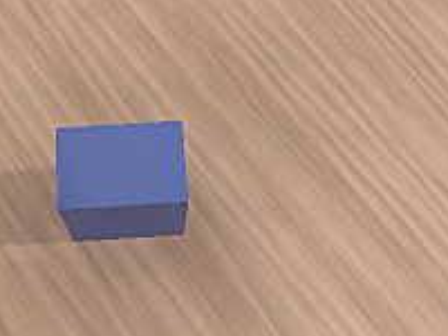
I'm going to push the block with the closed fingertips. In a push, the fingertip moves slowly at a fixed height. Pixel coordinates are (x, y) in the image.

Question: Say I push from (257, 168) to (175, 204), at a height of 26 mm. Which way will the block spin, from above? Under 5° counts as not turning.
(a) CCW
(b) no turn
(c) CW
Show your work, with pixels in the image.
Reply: In the image, it goes mostly left.
The center of mass is at (124, 185). Projected to the push's height, it's at (122, 172).
The push's line passes below the center of mass.
Pushing left, below the center of mass, turns it clockwise.
Answer: c
